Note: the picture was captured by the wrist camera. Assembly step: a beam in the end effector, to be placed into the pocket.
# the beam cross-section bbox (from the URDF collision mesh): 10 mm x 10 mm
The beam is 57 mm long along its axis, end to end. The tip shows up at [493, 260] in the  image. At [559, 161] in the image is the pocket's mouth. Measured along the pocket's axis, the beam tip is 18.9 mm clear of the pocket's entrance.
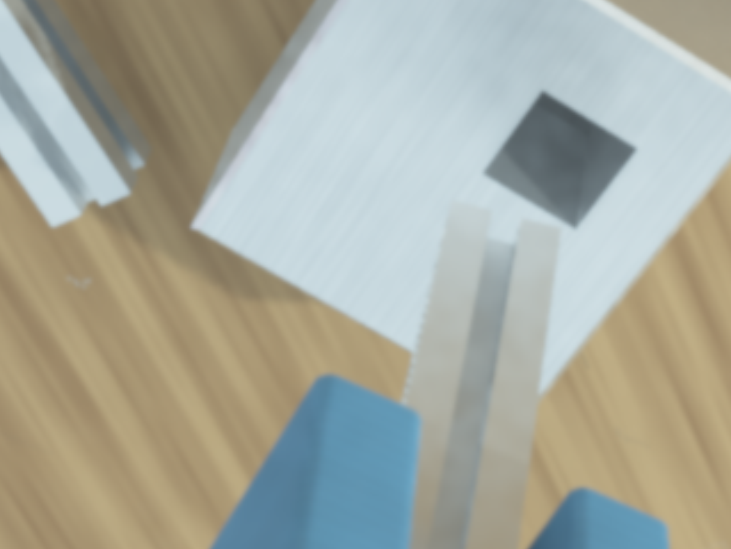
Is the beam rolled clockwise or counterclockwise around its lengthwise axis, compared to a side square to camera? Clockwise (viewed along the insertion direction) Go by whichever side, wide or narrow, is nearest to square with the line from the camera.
clockwise

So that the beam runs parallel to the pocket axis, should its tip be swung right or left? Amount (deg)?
0°

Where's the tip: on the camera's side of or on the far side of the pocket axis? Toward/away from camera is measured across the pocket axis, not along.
far side

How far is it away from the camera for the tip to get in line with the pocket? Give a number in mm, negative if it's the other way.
-0.8

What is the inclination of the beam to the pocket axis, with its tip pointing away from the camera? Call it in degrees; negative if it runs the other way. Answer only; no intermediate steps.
0

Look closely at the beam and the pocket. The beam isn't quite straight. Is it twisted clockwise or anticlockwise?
anticlockwise

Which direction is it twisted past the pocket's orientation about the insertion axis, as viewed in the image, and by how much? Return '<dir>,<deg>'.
counterclockwise,18

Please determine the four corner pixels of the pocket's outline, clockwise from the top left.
[542, 89], [638, 148], [575, 229], [481, 173]

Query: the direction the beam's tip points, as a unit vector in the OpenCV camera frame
[0.08, -0.53, 0.84]

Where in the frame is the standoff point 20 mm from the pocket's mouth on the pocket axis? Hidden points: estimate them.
[543, 268]

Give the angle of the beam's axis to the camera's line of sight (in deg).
31°

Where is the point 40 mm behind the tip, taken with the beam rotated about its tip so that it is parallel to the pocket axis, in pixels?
[441, 539]

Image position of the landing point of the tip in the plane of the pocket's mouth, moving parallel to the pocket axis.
[511, 160]
